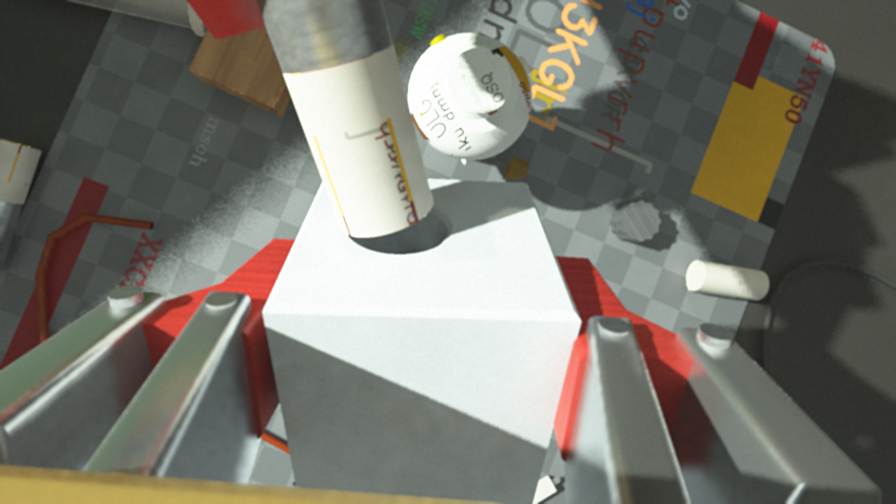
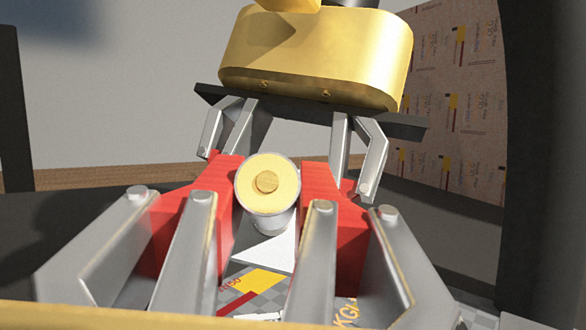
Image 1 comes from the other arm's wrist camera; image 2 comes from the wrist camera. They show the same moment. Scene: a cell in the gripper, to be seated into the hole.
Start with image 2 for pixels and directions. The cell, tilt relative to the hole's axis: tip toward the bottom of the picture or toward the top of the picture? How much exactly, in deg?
6.1 deg up
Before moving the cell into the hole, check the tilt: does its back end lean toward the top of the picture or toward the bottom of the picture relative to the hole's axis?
Down
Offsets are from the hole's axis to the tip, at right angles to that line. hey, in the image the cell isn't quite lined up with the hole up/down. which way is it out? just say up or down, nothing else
down
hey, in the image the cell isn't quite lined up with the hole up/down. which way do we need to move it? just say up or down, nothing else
up
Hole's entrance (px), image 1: x=399, y=225
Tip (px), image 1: x=387, y=214
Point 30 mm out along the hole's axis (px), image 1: x=400, y=63
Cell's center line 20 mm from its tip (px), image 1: x=355, y=111
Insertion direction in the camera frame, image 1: [-0.05, 0.85, 0.53]
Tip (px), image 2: x=272, y=216
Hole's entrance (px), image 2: x=269, y=216
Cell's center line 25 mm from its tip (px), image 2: x=271, y=207
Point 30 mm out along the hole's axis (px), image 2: x=248, y=197
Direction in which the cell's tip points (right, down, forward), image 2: [-0.02, 0.30, 0.95]
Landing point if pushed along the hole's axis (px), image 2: x=274, y=217
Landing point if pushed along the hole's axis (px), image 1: x=387, y=224
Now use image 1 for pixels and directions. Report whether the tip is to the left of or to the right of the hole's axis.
Left
